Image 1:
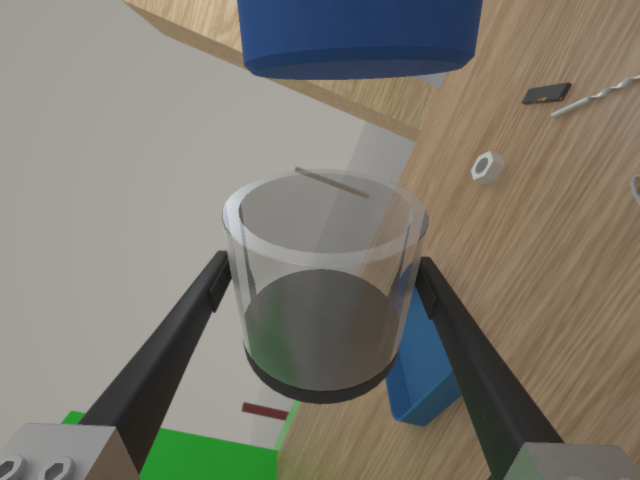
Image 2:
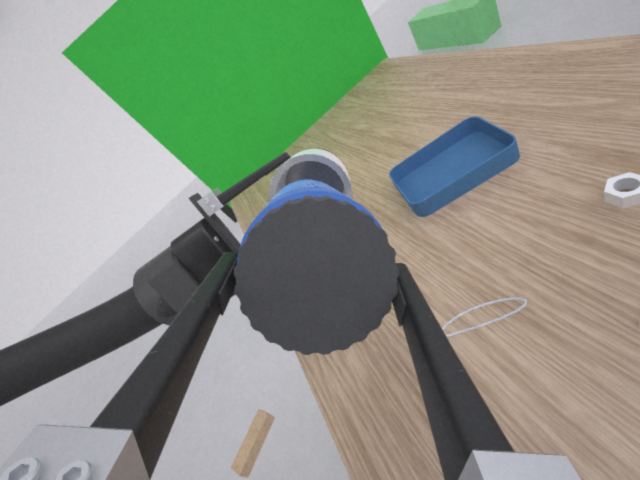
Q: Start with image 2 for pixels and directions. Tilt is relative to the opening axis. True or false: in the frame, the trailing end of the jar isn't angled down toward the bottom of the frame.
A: True
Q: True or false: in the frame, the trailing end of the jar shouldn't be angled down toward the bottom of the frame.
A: False
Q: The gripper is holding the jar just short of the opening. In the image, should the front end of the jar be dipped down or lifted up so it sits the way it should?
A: up
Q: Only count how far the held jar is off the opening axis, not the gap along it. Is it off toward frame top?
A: No
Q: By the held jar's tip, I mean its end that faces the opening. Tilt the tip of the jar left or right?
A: Right
